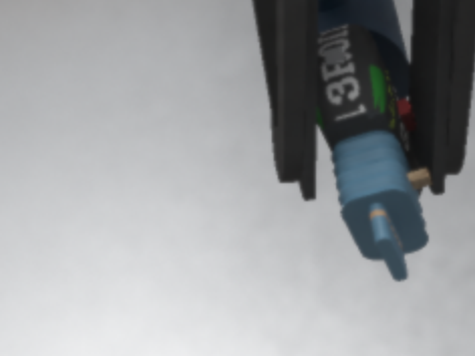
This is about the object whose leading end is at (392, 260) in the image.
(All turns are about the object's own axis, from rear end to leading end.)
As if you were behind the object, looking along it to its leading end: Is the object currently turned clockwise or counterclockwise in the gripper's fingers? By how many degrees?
Clockwise, 21°
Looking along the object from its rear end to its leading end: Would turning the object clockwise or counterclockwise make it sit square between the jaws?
Counterclockwise
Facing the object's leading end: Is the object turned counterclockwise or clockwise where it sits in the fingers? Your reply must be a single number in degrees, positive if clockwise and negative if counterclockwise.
-21
